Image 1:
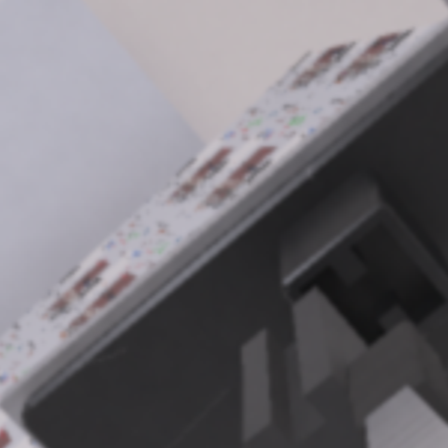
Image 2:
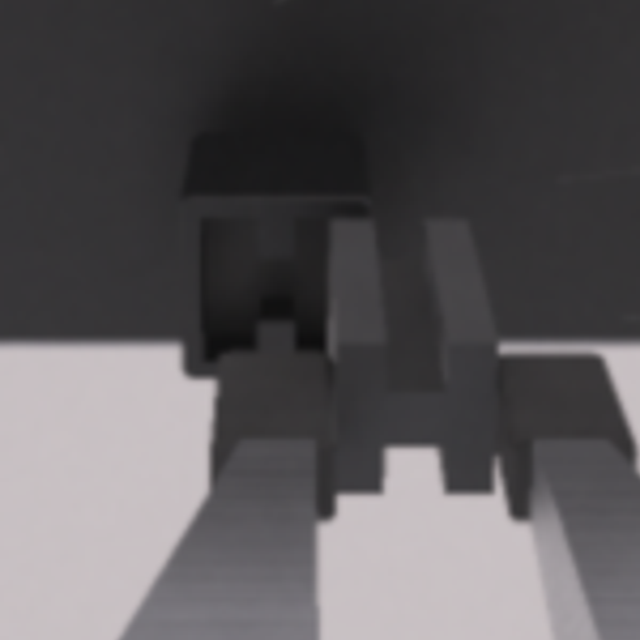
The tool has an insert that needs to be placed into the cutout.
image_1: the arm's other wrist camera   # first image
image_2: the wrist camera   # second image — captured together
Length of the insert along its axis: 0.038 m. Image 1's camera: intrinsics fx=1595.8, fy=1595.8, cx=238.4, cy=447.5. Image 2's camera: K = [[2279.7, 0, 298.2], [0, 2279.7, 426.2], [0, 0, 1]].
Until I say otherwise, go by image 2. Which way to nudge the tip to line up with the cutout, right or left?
left

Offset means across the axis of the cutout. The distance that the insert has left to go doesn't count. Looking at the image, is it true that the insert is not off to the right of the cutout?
No
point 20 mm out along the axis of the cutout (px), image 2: (274, 356)

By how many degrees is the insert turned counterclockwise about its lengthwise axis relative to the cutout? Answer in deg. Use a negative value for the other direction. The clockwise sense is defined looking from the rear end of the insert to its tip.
0
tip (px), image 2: (397, 285)
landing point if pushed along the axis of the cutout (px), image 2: (397, 284)

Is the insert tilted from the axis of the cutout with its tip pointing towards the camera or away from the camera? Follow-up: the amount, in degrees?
0°
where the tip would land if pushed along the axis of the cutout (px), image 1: (309, 351)
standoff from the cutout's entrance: 0.2 mm
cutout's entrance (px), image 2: (276, 290)
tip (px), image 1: (309, 352)
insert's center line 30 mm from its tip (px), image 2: (411, 387)
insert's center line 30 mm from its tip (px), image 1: (319, 425)
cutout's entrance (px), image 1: (373, 295)

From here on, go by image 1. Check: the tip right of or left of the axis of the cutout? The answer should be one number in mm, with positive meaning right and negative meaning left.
-10.5

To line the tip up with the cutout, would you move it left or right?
right
